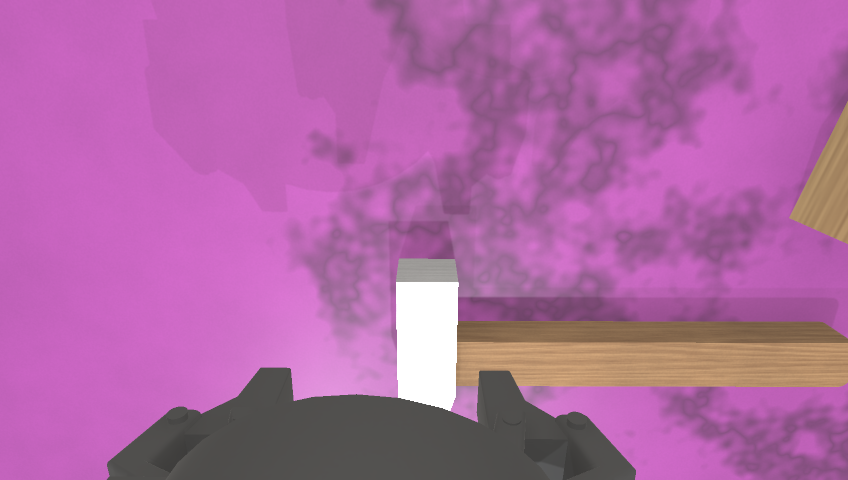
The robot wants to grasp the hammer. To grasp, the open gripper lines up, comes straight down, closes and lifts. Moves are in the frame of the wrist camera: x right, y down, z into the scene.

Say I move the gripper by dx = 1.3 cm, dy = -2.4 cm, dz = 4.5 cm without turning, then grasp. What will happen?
It's held firmly, and lifts cleanly.

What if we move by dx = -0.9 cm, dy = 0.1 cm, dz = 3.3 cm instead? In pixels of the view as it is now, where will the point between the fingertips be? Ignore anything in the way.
(366, 367)

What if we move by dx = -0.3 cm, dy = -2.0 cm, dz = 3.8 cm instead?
(385, 302)
